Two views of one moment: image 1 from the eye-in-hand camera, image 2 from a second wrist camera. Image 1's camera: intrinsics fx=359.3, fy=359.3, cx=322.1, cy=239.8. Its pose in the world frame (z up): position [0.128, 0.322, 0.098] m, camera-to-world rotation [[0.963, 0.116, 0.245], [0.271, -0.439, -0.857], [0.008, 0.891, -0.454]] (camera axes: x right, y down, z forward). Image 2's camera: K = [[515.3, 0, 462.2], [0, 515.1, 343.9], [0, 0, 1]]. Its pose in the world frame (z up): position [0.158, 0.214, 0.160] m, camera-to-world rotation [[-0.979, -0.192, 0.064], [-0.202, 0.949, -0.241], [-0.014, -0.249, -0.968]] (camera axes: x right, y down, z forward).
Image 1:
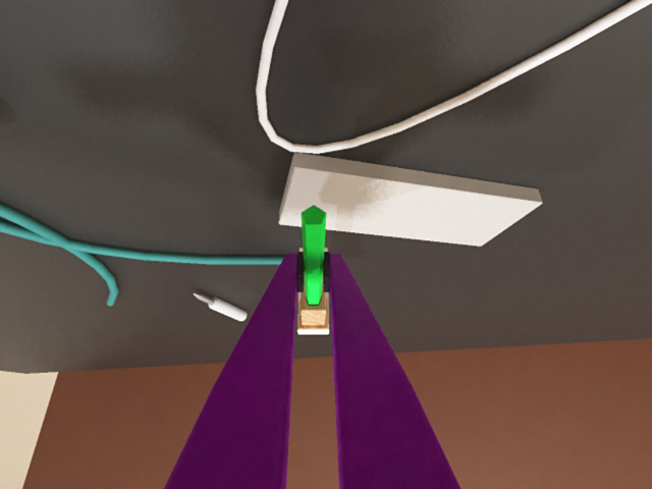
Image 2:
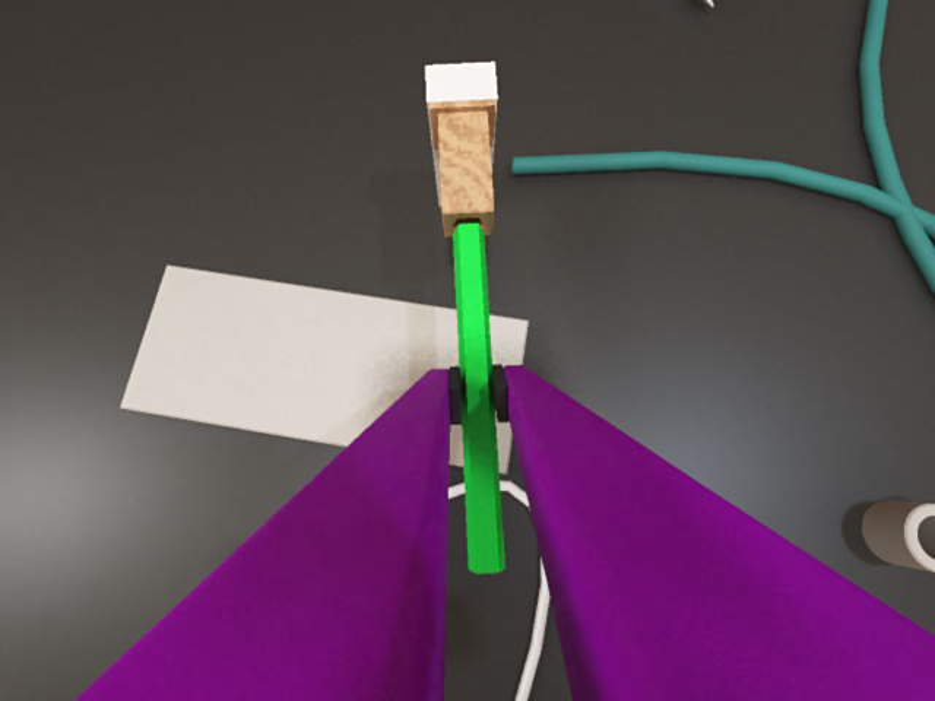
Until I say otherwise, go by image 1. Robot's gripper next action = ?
It's lined up and straight, so guide it straight in.
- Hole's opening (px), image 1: (313, 298)
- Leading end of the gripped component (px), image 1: (313, 297)
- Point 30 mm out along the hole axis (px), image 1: (313, 276)
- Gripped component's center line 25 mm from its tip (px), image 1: (313, 279)
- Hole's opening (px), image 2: (468, 225)
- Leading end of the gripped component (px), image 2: (468, 229)
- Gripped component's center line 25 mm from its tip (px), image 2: (473, 325)
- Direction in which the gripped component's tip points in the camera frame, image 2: [-0.05, -0.97, 0.25]
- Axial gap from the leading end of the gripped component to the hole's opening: 0.0013 m
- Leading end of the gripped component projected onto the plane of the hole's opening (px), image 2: (468, 224)
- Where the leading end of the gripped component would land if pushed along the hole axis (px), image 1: (313, 298)
